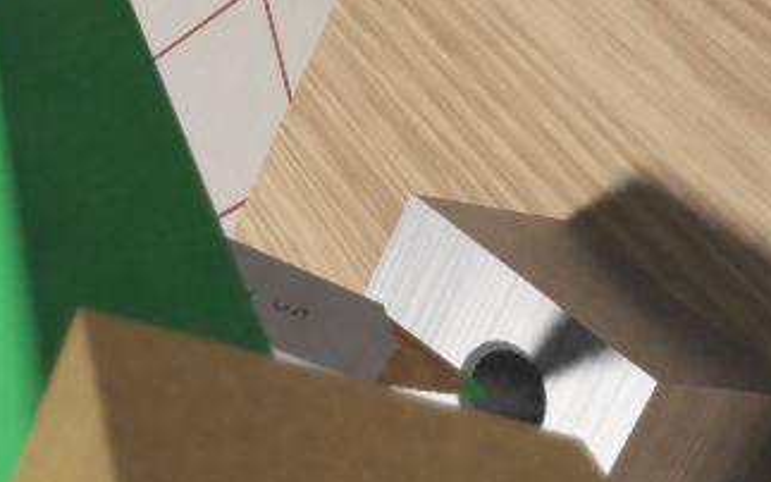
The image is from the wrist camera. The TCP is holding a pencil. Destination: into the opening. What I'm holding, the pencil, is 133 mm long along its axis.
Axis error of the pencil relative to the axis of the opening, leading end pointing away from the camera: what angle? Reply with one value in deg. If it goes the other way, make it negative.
5
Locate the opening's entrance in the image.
(500, 396)
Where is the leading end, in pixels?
(483, 393)
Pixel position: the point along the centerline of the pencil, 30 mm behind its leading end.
(313, 323)
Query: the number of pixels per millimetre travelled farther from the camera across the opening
7.2
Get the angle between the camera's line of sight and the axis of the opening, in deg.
39 degrees
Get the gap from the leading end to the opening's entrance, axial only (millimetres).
2.7 mm
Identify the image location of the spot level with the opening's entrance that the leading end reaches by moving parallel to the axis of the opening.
(499, 395)
